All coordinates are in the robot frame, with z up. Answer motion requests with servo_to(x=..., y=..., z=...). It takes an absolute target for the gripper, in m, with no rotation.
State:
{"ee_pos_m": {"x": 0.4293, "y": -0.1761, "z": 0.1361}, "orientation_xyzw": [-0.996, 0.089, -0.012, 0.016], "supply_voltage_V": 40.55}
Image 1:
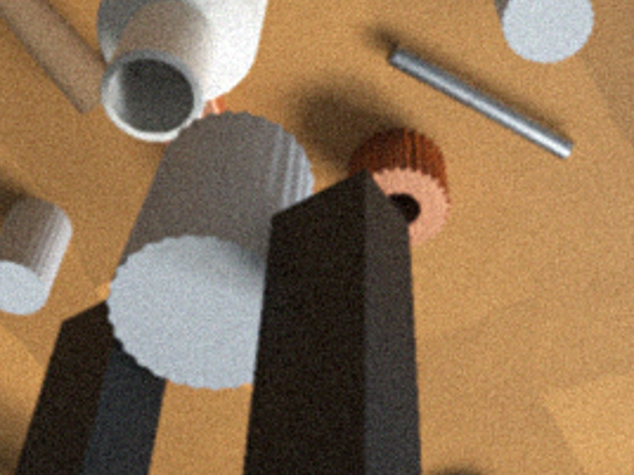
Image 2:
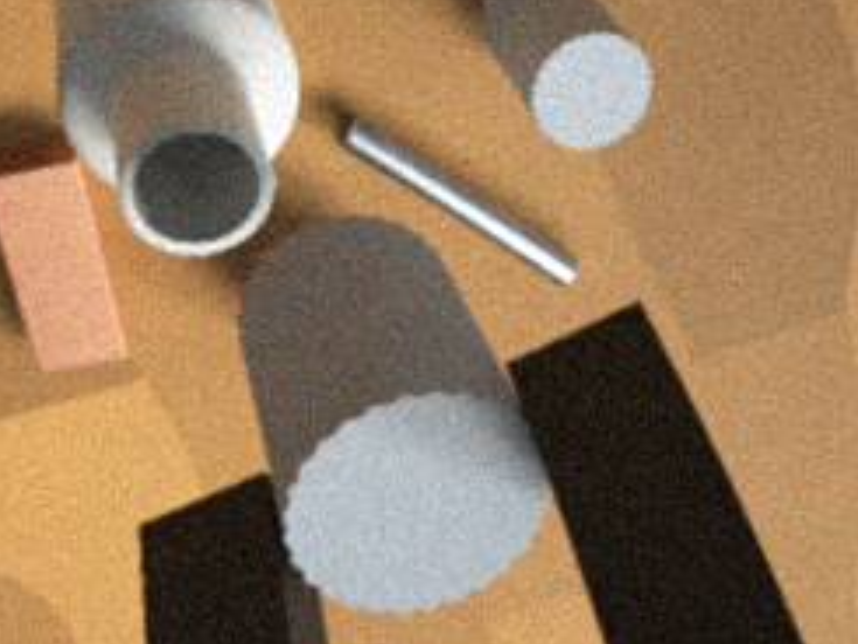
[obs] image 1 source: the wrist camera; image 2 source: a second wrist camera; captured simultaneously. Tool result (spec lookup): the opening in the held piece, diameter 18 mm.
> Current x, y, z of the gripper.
{"x": 0.4293, "y": -0.1761, "z": 0.1361}
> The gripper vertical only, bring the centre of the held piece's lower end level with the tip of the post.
servo_to(x=0.4293, y=-0.1761, z=0.1229)
